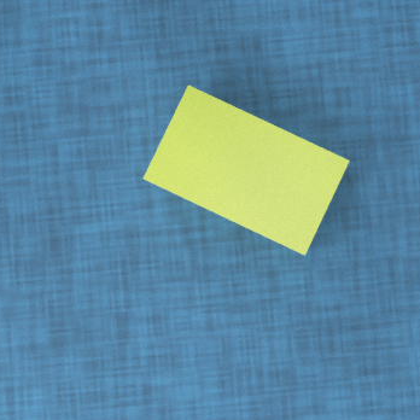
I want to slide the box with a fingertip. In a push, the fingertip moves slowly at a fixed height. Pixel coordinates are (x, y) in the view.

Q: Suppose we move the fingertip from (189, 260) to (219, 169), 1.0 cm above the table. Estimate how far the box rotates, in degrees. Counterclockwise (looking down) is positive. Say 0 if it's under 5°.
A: -26

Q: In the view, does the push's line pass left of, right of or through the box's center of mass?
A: Left of it

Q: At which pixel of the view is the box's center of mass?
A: (249, 172)

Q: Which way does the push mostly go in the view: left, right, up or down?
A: up
